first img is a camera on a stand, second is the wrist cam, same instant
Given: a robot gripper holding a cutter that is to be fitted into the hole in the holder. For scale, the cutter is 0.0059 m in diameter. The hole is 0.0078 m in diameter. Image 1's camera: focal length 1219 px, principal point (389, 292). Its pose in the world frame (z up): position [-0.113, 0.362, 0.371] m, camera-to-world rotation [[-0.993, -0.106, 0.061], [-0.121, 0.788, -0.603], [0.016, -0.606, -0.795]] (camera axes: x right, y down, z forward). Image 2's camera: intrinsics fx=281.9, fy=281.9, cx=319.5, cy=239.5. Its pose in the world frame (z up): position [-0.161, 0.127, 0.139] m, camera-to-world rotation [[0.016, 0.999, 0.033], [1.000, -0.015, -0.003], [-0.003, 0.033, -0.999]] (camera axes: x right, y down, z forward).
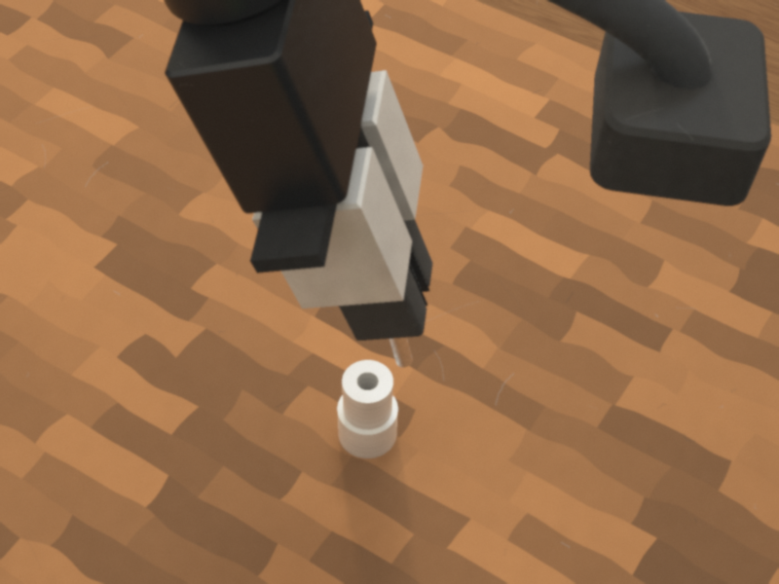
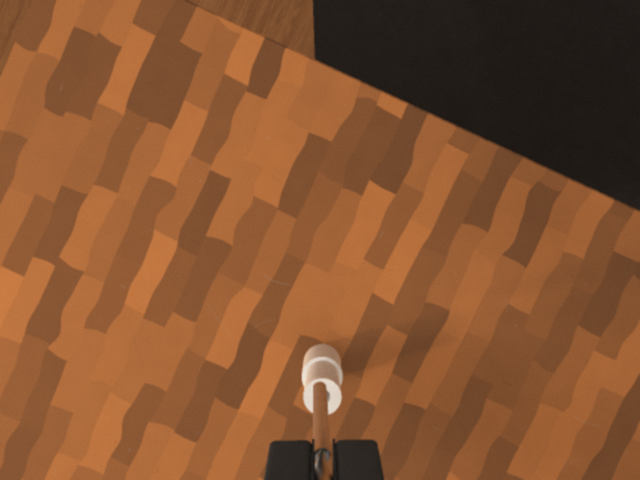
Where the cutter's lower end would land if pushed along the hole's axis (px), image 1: (403, 382)
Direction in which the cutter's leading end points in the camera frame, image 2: [-0.03, -0.21, 0.98]
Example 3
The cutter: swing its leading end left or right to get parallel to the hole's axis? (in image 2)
Right
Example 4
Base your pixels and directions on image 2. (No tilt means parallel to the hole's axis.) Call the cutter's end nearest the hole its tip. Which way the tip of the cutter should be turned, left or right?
It should be turned to the right.
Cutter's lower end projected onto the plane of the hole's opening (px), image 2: (319, 370)
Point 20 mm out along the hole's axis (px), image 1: (367, 349)
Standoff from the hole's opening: 13.5 mm
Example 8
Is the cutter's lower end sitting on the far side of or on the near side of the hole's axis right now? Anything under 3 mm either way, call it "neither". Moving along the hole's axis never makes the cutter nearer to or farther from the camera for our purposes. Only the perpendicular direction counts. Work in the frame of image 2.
Near side
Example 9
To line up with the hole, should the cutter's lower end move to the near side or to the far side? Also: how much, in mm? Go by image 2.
12.7 mm to the far side
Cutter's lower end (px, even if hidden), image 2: (319, 386)
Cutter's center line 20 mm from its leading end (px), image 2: (321, 426)
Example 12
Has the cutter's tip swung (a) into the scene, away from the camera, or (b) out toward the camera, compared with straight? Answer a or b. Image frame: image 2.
b
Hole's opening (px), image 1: (367, 381)
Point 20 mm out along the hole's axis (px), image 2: (322, 426)
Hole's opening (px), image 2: (322, 397)
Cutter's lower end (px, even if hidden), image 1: (404, 361)
